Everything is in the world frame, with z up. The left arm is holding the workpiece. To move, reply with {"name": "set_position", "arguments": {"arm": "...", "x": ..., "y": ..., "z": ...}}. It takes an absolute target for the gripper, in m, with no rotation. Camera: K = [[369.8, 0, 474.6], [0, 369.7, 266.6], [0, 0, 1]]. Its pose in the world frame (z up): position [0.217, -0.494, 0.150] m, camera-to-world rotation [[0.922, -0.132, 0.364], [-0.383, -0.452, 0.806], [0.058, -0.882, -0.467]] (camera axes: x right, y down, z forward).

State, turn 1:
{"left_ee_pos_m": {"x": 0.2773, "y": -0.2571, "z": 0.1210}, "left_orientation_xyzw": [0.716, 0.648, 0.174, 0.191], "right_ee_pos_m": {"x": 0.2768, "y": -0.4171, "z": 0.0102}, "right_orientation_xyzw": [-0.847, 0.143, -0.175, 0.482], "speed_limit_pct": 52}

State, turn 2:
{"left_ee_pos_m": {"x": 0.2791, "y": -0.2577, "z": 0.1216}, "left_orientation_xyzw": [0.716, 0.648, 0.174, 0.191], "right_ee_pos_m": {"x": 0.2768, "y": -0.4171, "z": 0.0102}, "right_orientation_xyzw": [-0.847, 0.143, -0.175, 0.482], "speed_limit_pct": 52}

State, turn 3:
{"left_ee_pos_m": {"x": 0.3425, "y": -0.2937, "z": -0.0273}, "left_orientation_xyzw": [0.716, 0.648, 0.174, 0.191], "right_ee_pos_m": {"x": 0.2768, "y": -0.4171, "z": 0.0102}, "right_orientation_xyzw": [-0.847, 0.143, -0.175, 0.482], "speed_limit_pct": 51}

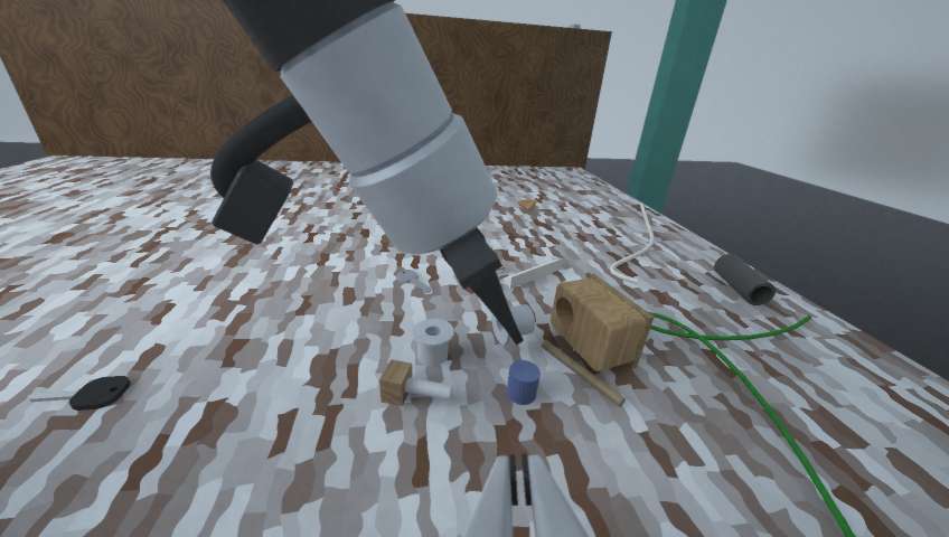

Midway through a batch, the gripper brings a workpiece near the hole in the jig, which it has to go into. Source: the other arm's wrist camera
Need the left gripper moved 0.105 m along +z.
{"name": "set_position", "arguments": {"arm": "left", "x": 0.3425, "y": -0.2937, "z": 0.0777}}

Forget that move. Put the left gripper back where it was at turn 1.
{"name": "set_position", "arguments": {"arm": "left", "x": 0.2773, "y": -0.2571, "z": 0.1210}}
